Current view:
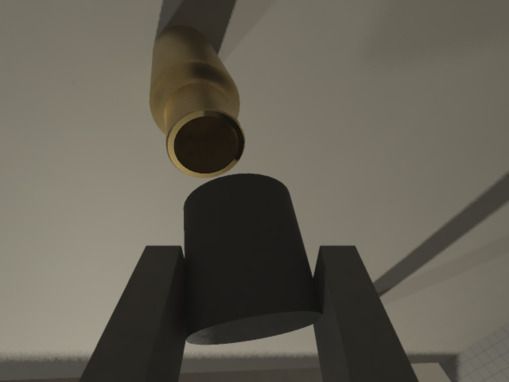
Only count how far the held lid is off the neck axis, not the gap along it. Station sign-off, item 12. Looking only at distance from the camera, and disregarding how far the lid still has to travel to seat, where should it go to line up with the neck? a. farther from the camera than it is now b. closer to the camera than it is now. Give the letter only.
b
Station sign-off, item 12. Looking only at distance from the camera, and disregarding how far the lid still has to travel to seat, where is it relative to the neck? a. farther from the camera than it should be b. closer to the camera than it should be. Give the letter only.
a
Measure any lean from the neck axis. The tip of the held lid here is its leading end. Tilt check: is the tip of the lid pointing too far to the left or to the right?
right
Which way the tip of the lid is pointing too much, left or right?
It points too much to the right.
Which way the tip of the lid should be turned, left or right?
It should be turned to the left.
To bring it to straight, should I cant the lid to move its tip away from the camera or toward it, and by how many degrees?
Tip away from the camera, 15°
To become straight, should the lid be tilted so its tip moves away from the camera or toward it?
It should be tilted so its tip moves away from the camera.
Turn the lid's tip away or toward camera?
away
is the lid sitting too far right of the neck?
yes
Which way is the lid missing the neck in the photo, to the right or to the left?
It's missing it to the right.
